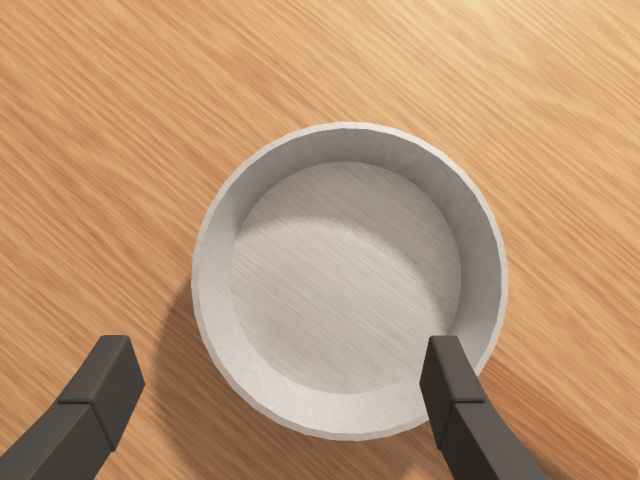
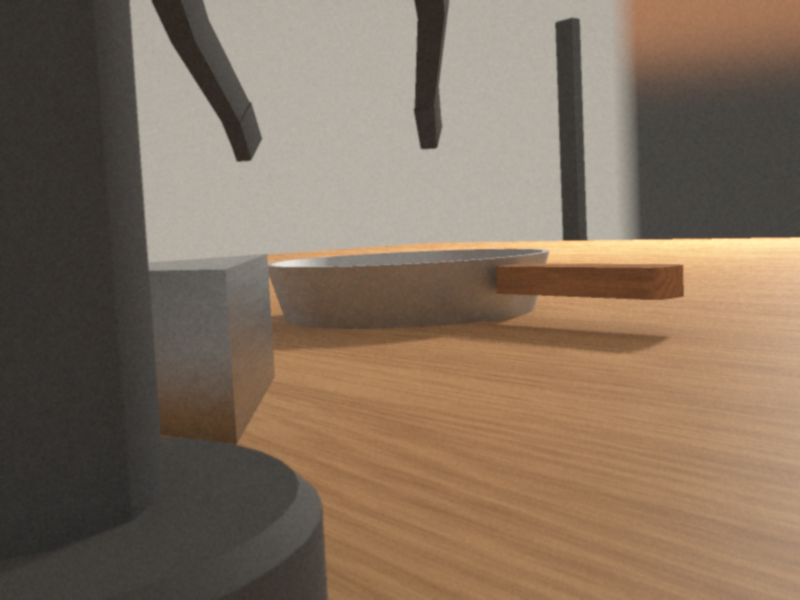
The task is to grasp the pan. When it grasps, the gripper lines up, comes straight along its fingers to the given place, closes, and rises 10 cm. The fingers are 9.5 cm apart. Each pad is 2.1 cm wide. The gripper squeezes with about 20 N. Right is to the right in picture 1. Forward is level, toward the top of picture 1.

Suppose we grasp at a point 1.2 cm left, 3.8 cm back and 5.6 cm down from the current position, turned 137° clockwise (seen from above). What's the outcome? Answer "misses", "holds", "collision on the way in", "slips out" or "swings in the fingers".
misses
